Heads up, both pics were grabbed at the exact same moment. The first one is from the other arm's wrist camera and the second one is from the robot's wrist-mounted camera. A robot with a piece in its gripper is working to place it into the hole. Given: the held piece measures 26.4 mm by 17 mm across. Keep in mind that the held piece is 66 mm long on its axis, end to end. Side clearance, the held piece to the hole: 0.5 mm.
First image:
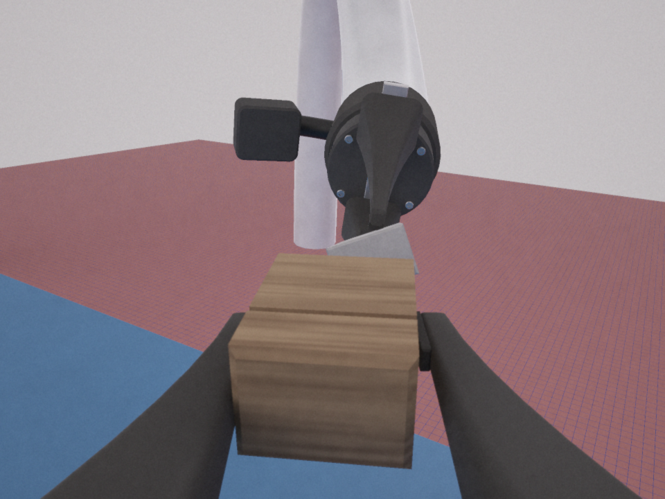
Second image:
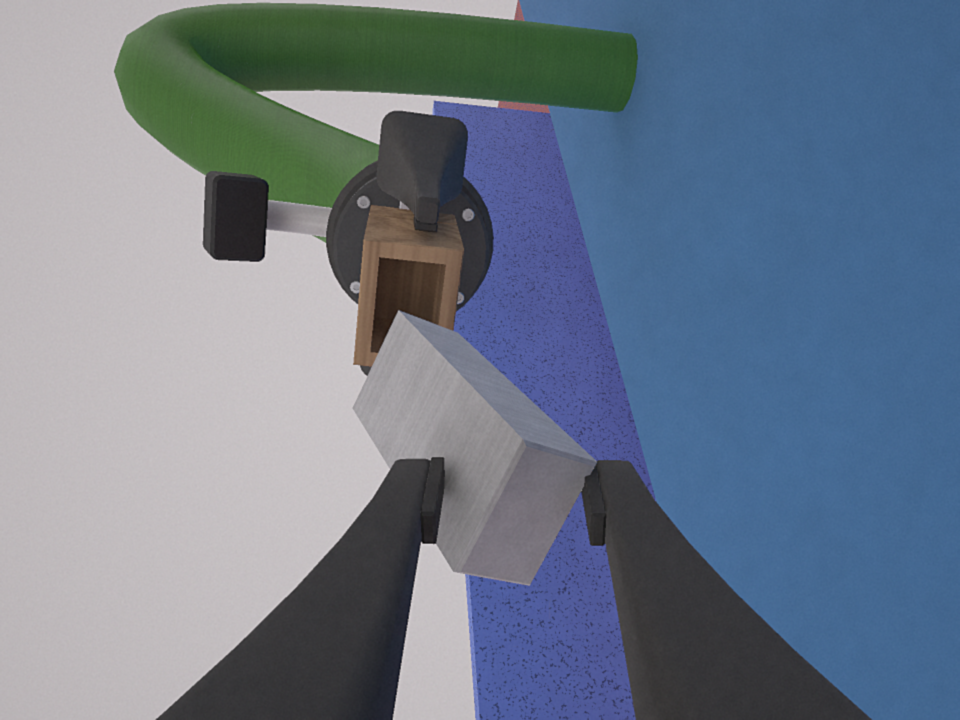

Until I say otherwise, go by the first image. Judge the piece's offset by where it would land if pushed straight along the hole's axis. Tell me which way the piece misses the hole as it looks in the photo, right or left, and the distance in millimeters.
Right, 6.0 millimeters
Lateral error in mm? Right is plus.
6.0 mm
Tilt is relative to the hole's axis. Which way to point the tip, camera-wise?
Away from the camera.
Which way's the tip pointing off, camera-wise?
Toward the camera.
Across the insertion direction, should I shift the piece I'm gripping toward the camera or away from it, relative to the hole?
I should shift it away from the camera.
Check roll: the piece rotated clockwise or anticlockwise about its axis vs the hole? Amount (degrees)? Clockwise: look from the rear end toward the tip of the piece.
20.3° clockwise
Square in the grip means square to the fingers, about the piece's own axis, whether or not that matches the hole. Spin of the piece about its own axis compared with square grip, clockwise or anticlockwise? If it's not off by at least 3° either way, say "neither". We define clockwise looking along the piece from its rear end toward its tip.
clockwise
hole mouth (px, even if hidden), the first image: (345, 300)
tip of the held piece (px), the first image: (372, 261)
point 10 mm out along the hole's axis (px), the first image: (348, 284)
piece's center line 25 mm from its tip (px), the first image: (374, 256)
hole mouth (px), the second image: (407, 309)
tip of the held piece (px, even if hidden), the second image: (404, 368)
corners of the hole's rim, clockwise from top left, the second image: (379, 257), (446, 264), (434, 358), (370, 352)
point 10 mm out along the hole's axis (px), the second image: (407, 321)
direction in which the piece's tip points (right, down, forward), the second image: [-0.41, -0.37, 0.83]
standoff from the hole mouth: 0.0277 m
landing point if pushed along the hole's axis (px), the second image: (404, 329)
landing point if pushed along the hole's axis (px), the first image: (367, 301)
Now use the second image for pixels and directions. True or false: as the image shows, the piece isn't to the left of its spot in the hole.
False
